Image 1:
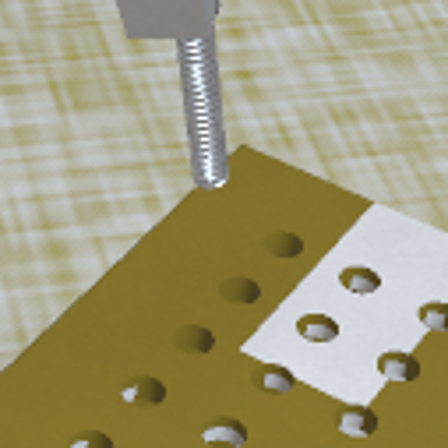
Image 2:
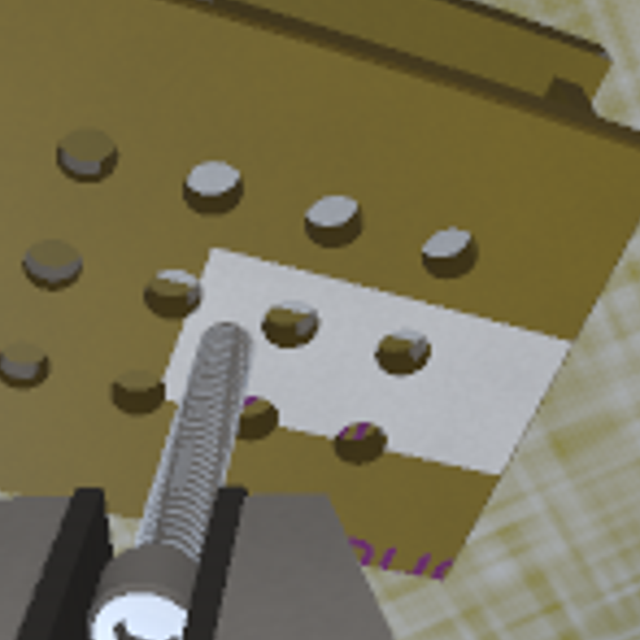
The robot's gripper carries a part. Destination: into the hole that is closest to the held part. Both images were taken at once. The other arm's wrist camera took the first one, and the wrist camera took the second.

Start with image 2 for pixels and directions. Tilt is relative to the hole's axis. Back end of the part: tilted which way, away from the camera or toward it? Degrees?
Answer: Toward the camera, 9.9°
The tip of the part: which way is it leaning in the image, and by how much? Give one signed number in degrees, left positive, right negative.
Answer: -9.5°
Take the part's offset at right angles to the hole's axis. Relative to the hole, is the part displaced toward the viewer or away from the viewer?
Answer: Toward the viewer
